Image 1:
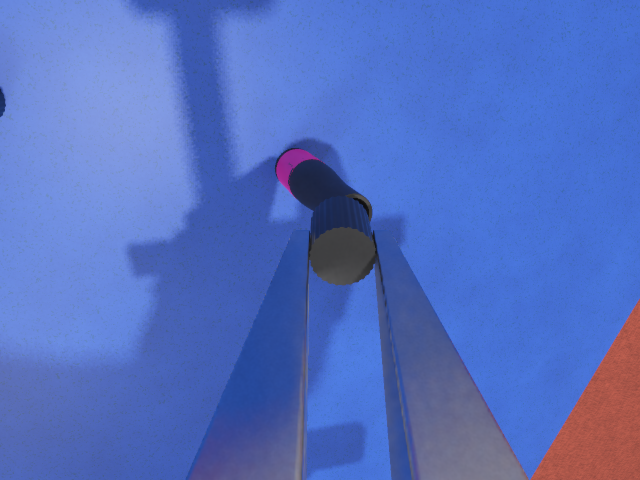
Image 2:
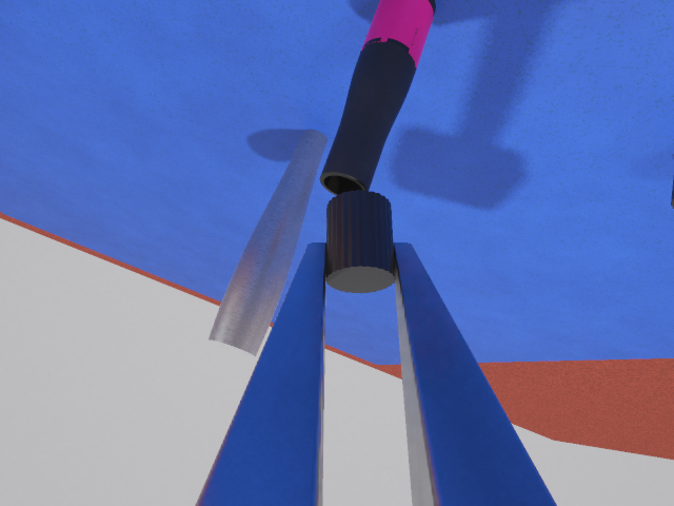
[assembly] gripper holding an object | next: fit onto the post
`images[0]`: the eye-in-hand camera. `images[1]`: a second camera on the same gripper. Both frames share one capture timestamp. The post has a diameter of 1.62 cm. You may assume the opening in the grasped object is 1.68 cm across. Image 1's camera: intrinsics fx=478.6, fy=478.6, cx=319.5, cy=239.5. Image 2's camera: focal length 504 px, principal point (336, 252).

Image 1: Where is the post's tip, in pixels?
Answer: (352, 215)

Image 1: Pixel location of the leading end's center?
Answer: (339, 222)

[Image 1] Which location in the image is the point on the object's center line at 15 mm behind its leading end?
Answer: (341, 242)

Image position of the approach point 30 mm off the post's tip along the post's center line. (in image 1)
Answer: (388, 244)

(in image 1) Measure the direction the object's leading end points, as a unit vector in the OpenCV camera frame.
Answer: [0.00, -0.45, 0.89]

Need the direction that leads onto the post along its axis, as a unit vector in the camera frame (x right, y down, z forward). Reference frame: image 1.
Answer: [-0.31, -0.35, 0.89]

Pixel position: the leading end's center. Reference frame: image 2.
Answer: (358, 207)

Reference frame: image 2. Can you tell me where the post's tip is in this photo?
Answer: (343, 187)

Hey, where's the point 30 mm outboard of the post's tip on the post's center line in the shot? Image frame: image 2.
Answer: (313, 271)

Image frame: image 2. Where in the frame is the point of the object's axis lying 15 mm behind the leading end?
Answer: (359, 250)

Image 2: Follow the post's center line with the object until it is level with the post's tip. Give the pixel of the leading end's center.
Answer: (363, 192)

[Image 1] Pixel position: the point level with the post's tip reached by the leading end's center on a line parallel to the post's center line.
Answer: (334, 218)

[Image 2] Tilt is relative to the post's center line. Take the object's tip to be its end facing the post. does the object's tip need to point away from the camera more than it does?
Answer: no

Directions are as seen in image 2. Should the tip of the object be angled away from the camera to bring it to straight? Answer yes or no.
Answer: no

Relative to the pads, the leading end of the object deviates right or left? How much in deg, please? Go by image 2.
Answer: 0 deg

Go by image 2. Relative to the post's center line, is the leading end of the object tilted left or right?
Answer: Left

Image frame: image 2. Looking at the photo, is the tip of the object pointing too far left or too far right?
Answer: It's pointing too far left.

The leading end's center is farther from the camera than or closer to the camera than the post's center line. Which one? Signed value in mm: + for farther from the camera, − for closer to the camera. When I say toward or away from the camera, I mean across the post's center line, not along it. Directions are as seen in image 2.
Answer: -1
